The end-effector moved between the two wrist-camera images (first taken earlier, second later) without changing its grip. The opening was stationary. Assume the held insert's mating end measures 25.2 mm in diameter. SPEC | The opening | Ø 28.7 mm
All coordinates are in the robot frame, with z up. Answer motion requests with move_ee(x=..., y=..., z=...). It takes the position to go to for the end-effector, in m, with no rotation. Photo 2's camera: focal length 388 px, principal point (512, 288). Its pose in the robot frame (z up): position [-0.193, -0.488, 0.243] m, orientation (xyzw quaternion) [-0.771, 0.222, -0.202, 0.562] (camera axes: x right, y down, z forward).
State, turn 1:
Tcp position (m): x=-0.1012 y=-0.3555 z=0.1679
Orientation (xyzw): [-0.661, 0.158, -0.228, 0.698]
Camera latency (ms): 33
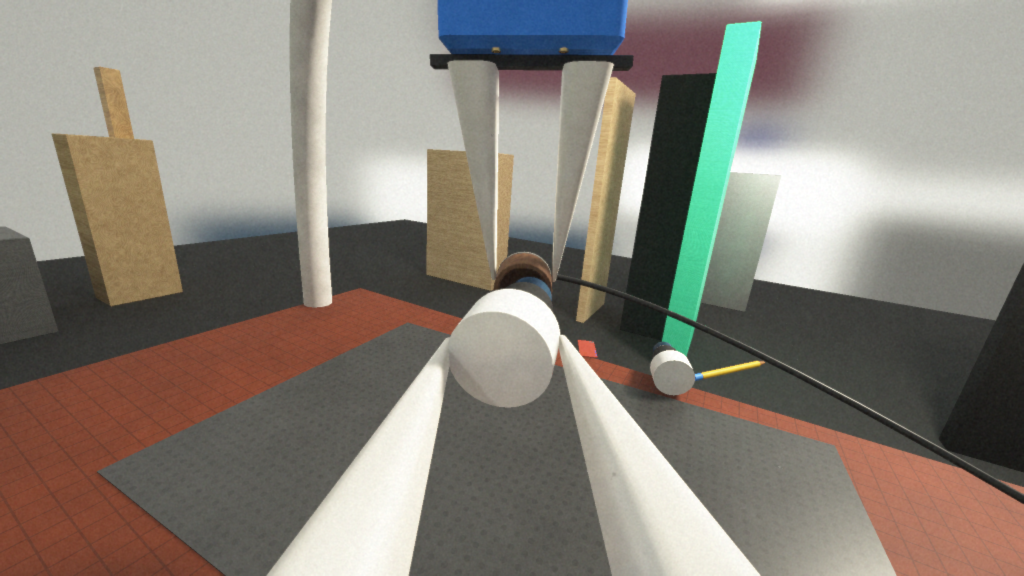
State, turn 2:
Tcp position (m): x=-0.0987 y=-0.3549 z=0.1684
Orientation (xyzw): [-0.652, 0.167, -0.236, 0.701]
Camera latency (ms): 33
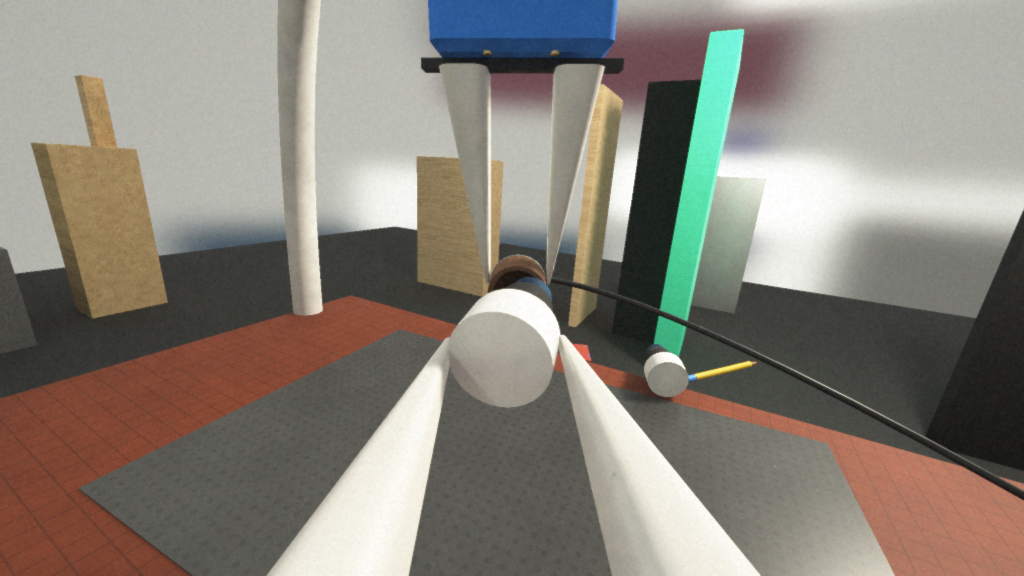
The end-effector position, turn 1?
x=-0.1012 y=-0.3555 z=0.1679
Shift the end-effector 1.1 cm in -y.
move_ee(x=-0.0987, y=-0.3659, z=0.1684)
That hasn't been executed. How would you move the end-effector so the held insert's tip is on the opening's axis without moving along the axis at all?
move_ee(x=-0.1053, y=-0.3499, z=0.1677)
